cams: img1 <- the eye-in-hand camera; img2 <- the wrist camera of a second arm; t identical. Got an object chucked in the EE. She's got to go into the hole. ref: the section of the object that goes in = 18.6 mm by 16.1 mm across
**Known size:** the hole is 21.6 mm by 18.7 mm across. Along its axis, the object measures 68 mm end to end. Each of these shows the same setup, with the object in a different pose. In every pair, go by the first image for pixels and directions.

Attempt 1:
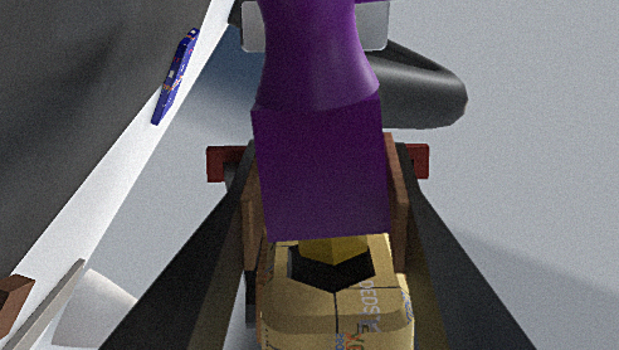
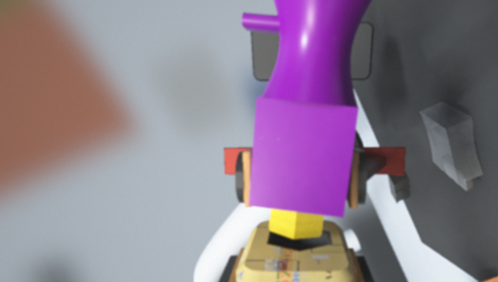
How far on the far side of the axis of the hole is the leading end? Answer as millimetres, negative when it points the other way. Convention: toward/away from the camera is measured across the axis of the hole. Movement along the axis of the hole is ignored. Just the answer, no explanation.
1.9
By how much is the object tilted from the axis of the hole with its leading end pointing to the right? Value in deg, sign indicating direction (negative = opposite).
6
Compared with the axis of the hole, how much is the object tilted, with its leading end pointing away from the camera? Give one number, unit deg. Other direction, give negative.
0

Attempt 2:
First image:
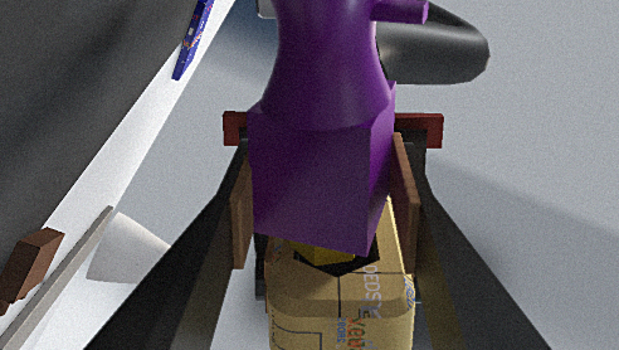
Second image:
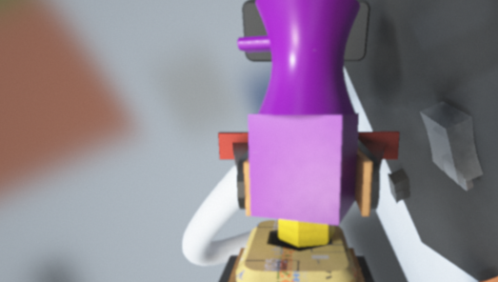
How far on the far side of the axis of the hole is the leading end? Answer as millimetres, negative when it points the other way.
0.0
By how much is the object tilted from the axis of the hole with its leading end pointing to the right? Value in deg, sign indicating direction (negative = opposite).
0
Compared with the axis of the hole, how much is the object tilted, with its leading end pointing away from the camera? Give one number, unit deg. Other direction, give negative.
0

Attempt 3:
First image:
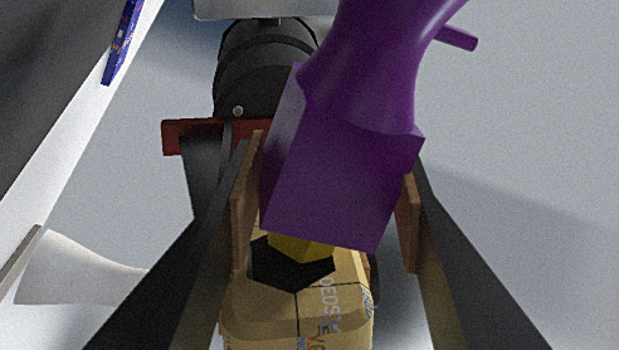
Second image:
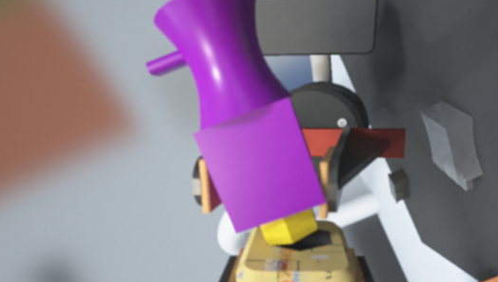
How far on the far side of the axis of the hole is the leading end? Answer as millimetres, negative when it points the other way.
2.8
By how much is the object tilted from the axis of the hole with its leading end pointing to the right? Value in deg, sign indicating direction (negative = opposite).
-19
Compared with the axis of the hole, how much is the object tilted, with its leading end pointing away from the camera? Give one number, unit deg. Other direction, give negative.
-3

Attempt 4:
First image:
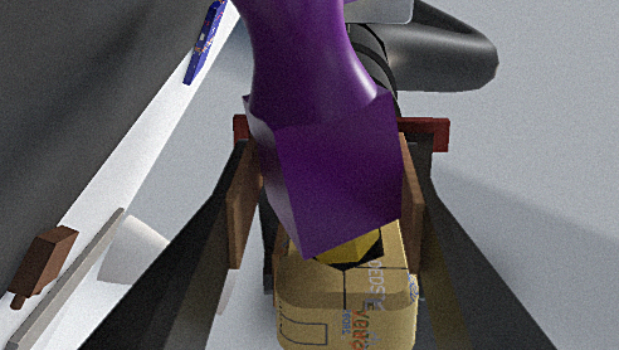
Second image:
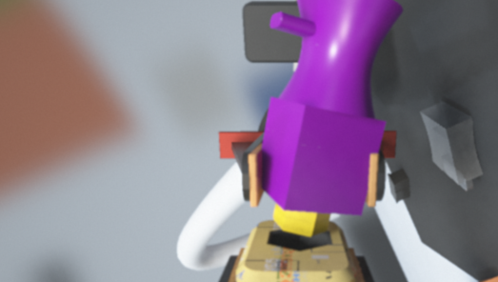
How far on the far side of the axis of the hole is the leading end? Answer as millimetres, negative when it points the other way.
-4.2
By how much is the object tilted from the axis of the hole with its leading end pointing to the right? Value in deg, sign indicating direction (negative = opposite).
12
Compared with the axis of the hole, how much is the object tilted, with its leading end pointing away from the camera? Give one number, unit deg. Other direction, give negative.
-1
